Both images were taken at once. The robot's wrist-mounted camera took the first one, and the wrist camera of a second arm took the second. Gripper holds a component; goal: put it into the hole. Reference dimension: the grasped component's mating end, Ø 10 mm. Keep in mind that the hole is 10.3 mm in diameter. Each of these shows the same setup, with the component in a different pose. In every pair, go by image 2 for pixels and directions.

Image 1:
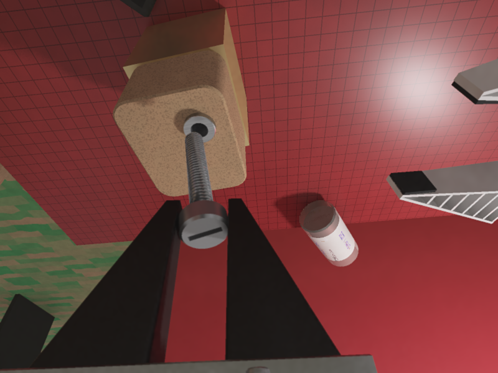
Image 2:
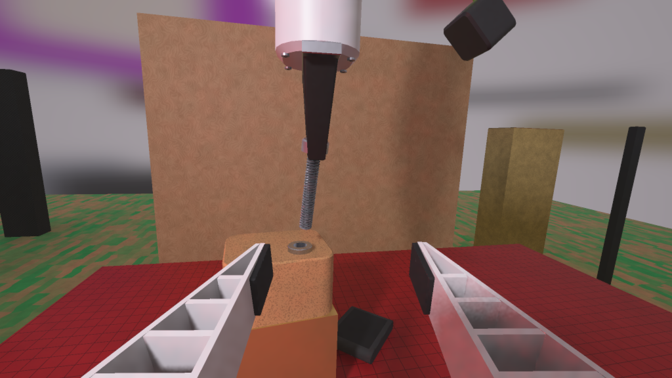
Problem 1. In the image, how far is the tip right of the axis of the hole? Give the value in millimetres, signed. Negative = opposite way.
+3.9

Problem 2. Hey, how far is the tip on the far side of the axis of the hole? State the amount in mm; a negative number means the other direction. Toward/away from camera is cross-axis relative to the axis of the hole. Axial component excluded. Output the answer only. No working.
+1.4
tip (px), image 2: (305, 227)

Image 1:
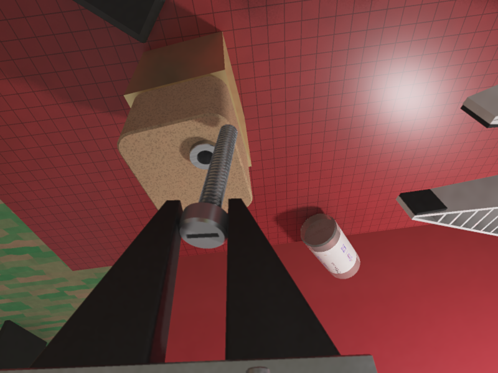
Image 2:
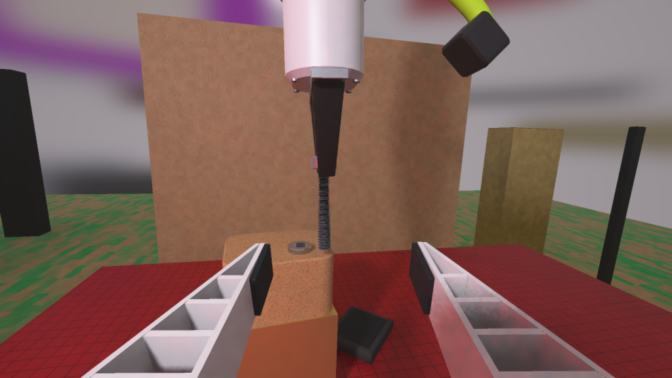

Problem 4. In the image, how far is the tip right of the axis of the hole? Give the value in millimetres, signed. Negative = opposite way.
+18.3

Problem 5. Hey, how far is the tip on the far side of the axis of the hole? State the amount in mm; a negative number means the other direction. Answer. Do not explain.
-13.7
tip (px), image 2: (324, 250)

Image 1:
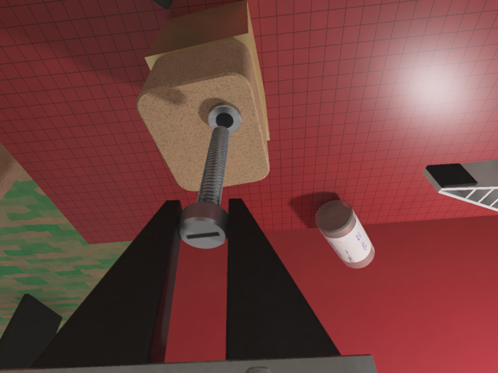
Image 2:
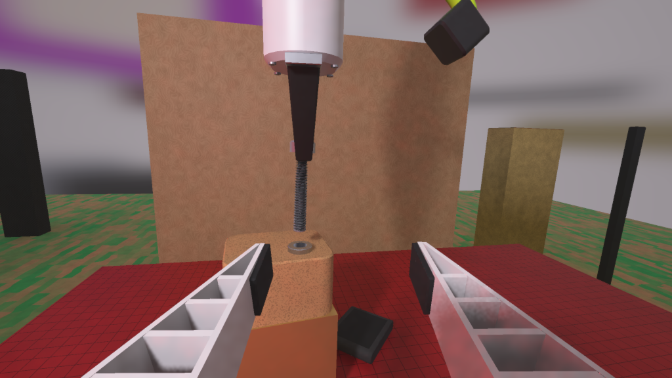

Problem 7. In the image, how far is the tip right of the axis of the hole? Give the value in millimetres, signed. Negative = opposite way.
-0.5

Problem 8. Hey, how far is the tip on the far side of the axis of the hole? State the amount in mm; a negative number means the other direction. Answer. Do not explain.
+1.4
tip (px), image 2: (299, 230)

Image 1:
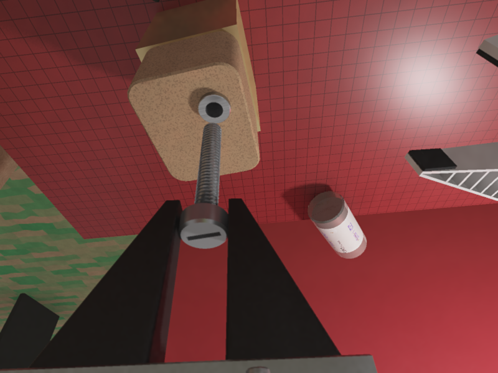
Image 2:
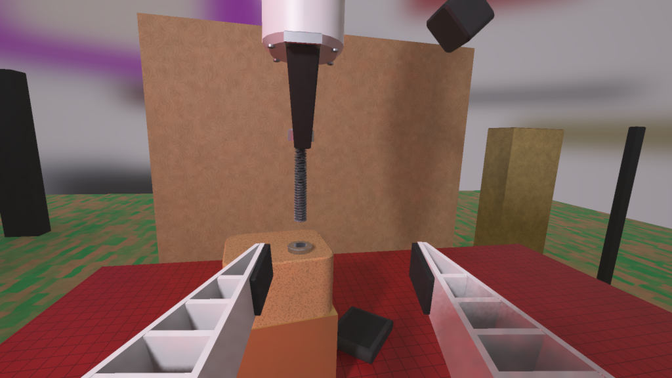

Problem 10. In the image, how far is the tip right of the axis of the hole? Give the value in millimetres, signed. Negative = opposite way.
0.0

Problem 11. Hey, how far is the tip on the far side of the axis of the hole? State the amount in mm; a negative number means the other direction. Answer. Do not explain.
0.0
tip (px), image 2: (300, 220)

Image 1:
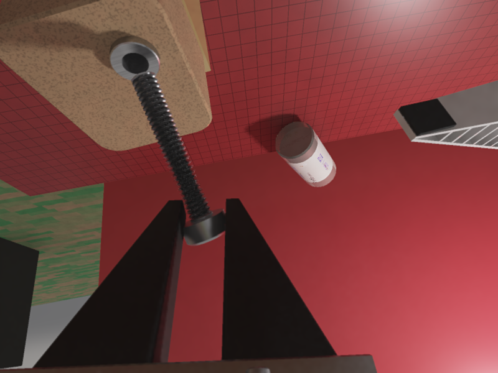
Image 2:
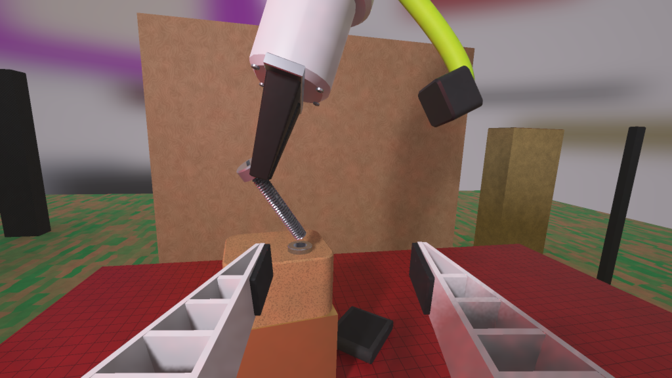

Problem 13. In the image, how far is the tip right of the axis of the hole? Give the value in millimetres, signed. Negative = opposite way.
+0.6

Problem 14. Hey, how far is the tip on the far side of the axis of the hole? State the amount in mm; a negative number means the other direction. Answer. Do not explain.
-3.0
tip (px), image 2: (301, 235)

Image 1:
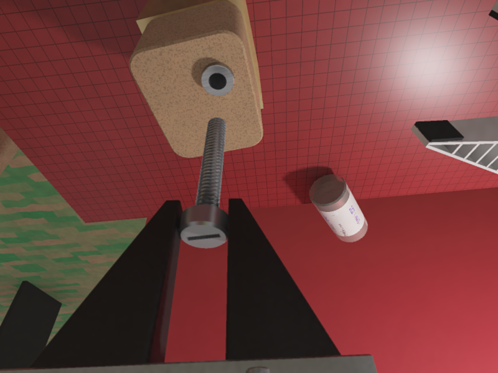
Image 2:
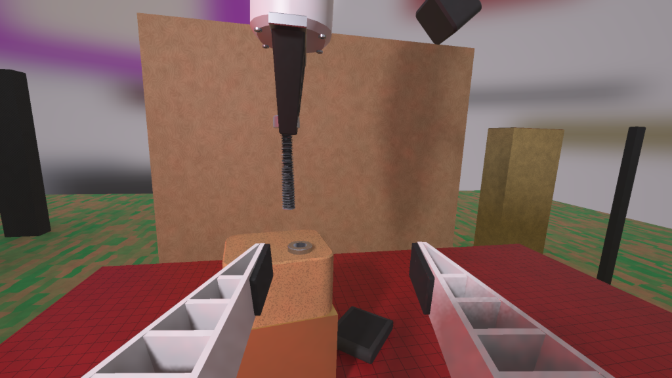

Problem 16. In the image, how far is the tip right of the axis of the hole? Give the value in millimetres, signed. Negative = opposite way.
-8.6
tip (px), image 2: (288, 208)
